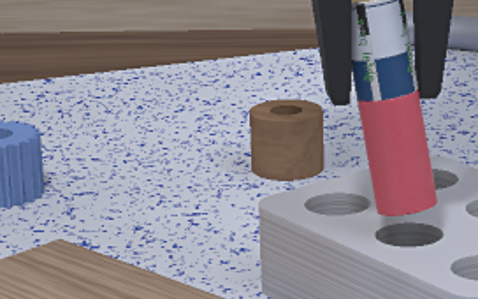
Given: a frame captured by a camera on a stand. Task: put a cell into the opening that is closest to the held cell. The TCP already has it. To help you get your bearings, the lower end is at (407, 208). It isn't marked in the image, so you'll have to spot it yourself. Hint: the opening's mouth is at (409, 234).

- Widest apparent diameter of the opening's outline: 69 px
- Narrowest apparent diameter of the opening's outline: 24 px
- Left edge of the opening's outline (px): (374, 235)
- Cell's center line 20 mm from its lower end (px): (392, 124)
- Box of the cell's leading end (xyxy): [377, 199, 437, 217]
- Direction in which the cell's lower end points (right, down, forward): [0.16, 0.94, 0.29]
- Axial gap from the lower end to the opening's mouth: 0.7 cm
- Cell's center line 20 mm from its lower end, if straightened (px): (406, 125)
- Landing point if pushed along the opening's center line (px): (407, 234)

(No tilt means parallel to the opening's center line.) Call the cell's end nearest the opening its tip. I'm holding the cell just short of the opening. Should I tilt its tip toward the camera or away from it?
Away from the camera.

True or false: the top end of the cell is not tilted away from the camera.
False

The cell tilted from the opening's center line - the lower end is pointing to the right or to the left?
Right

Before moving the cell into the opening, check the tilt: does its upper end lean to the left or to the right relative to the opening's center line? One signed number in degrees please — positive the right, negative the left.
-9
